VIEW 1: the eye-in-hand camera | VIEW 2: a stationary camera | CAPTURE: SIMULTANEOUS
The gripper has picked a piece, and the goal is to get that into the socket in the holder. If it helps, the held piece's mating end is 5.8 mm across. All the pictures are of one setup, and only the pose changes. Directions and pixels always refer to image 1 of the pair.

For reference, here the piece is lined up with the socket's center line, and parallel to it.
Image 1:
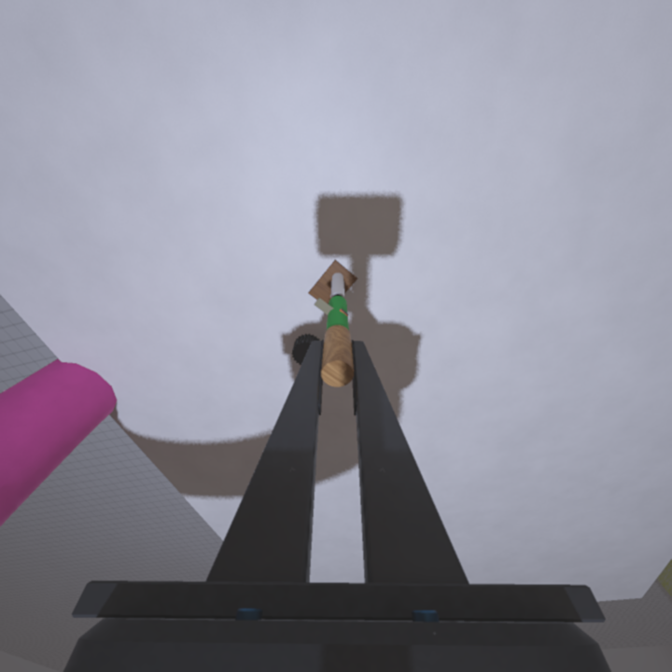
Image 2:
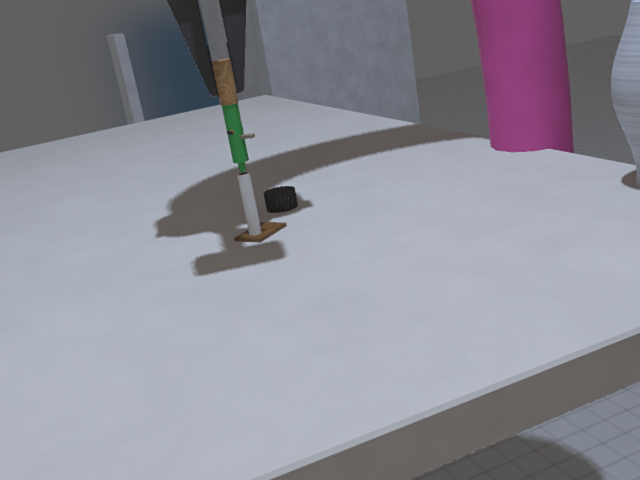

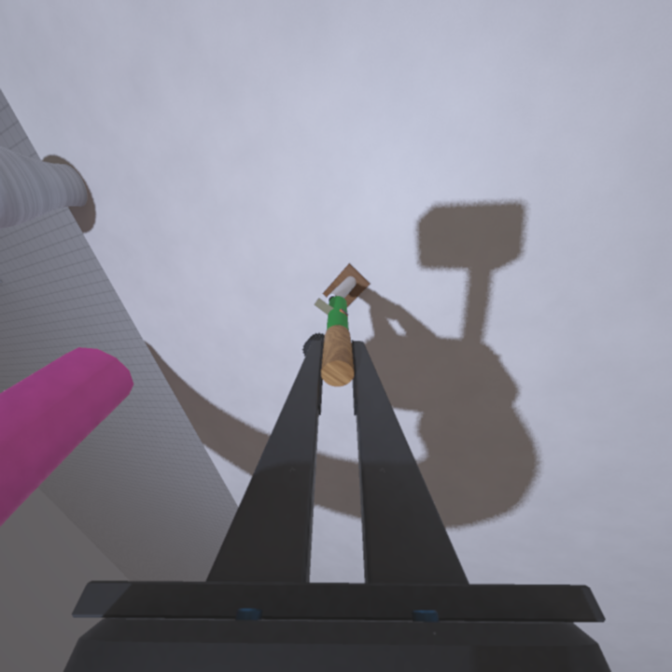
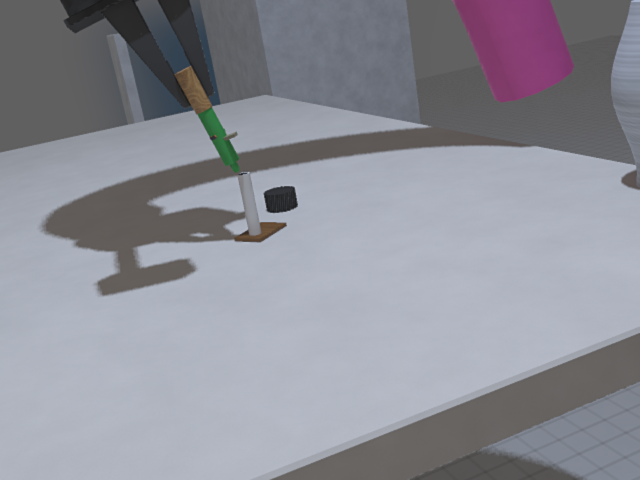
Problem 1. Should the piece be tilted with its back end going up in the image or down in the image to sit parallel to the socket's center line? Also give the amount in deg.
Up, 1.3 degrees
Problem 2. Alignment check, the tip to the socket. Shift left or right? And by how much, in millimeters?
Left, 4 mm
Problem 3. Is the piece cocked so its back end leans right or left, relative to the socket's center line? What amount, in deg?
Right, 16.8 degrees
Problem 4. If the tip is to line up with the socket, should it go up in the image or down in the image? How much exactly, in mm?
Down, 2 mm

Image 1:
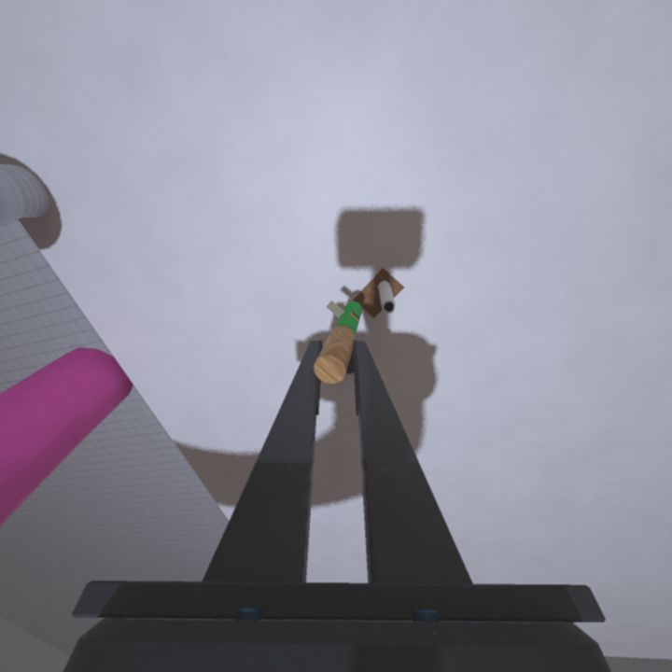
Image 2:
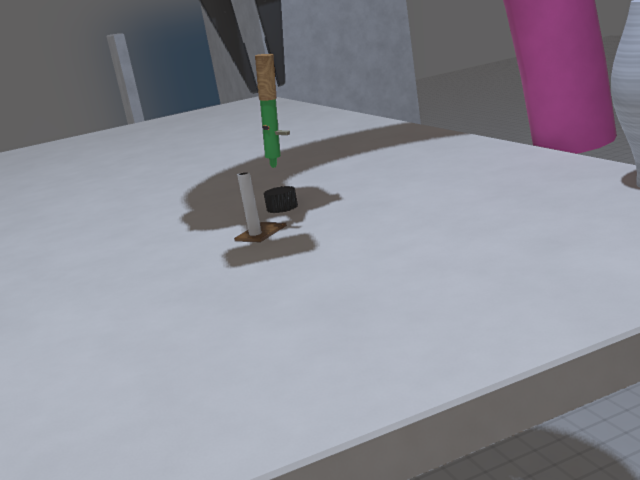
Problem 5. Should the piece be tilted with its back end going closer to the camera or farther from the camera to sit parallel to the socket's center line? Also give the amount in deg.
Farther, 2.9 degrees
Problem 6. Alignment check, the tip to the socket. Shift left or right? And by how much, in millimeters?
Right, 23 mm
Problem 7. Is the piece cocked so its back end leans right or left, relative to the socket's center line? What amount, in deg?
Left, 5.0 degrees
